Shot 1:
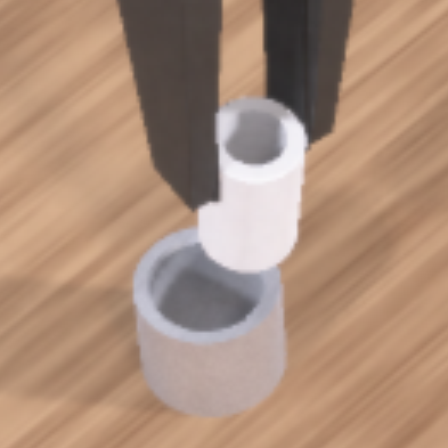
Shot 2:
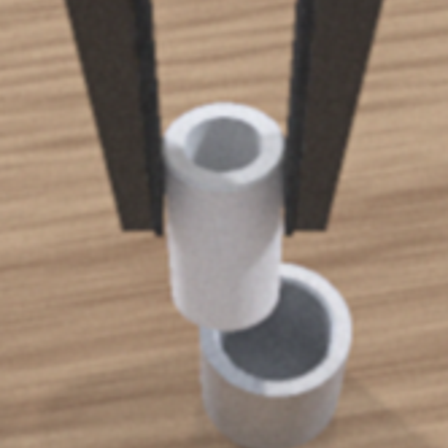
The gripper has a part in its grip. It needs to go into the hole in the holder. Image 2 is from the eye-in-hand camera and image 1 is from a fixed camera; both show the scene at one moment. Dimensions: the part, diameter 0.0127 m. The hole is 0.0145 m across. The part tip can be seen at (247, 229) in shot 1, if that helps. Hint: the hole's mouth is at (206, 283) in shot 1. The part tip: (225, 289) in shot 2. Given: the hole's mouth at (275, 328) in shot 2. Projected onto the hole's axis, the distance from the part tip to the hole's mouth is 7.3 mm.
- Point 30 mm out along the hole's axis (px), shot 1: (192, 134)
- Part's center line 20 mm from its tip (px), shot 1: (254, 143)
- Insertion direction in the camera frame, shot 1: [0.10, 0.66, 0.74]
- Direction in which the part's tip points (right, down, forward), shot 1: [0.02, 0.57, 0.82]
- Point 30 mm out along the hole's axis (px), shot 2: (289, 164)
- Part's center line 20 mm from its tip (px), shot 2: (223, 154)
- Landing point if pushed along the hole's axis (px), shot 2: (225, 322)
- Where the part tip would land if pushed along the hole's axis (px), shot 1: (250, 264)

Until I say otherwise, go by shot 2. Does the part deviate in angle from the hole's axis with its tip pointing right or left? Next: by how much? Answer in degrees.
Right, 1°

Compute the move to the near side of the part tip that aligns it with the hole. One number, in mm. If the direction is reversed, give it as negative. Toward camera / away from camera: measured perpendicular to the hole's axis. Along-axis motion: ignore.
+1

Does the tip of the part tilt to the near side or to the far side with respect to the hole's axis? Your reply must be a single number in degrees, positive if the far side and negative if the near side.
-8

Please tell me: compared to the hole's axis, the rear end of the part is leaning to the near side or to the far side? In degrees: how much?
Far side, 8°

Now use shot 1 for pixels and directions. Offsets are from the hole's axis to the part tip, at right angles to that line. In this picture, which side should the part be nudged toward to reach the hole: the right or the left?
It should be nudged toward the left.

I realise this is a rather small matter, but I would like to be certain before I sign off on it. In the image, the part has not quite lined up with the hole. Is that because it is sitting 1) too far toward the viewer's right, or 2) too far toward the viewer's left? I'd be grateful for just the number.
1
